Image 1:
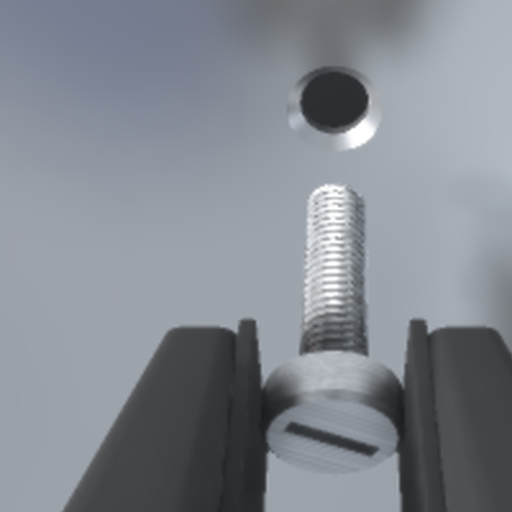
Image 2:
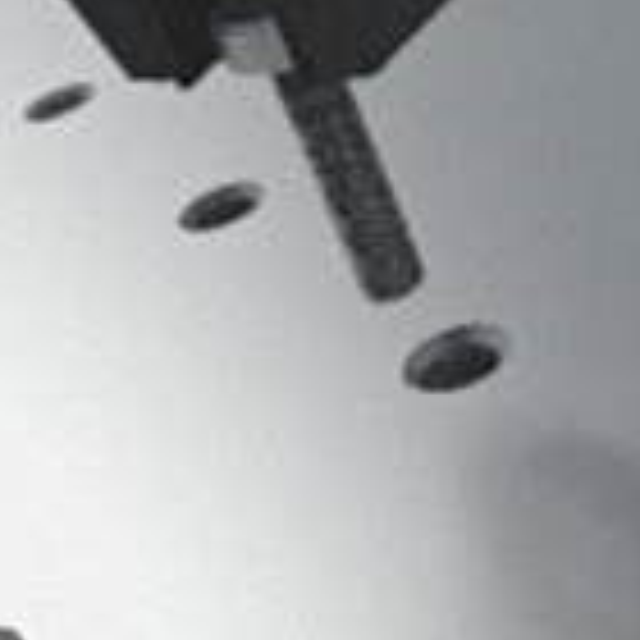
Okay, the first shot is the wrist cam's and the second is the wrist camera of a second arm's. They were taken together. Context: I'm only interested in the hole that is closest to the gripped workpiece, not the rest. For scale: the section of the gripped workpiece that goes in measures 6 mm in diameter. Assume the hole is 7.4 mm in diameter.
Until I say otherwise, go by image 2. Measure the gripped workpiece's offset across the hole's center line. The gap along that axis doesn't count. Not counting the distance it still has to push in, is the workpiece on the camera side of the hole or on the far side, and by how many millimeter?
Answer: On the camera side, 3.2 mm.
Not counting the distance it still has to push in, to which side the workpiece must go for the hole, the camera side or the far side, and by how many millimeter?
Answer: To the far side, 3.2 mm.
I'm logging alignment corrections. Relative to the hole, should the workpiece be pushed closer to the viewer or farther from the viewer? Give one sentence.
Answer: It should be pushed farther from the viewer.
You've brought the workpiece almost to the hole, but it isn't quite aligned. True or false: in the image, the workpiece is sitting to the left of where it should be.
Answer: True
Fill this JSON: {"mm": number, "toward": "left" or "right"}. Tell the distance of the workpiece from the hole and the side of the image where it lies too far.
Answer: {"mm": 2.7, "toward": "left"}
